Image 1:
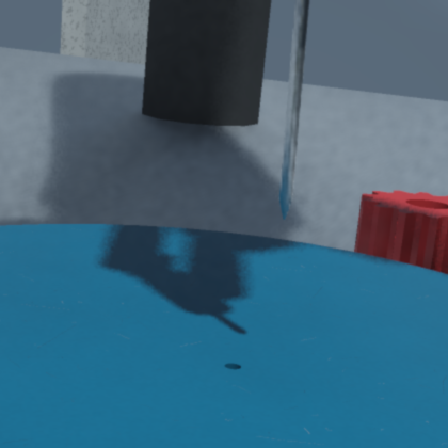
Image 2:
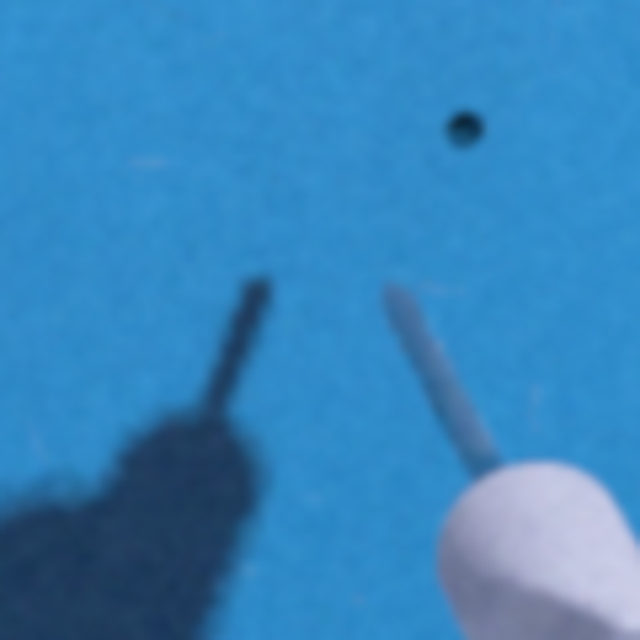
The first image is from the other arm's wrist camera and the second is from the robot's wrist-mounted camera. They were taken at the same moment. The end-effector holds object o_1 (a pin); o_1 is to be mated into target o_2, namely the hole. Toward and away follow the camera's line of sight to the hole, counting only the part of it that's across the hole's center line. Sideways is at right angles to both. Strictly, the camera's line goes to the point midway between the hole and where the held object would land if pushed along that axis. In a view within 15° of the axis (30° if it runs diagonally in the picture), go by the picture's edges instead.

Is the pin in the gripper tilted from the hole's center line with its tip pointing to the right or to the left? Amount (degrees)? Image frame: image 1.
1.4° right
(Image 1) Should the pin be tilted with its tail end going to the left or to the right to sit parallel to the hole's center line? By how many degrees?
1.4° right
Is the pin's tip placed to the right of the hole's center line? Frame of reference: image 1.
yes
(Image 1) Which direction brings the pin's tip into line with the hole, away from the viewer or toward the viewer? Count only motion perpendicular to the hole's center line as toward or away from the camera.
toward
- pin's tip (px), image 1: (284, 219)
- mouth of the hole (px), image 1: (232, 366)
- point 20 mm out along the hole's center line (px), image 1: (246, 226)
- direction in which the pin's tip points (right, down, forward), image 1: [-0.07, 0.96, 0.27]
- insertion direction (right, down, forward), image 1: [-0.09, 0.96, 0.28]
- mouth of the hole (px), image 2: (464, 129)
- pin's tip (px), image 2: (385, 281)
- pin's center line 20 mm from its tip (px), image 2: (471, 442)
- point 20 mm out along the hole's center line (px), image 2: (547, 259)
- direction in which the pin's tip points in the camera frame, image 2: [-0.27, -0.54, 0.80]
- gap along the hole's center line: 20 mm
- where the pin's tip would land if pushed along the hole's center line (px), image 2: (313, 150)
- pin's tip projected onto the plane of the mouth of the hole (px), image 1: (269, 352)
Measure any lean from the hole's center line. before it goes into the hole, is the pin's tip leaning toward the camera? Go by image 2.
yes
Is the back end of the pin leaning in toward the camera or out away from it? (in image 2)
away
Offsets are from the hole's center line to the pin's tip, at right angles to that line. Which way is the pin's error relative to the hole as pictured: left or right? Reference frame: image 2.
Left
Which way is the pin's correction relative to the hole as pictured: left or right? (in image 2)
Right
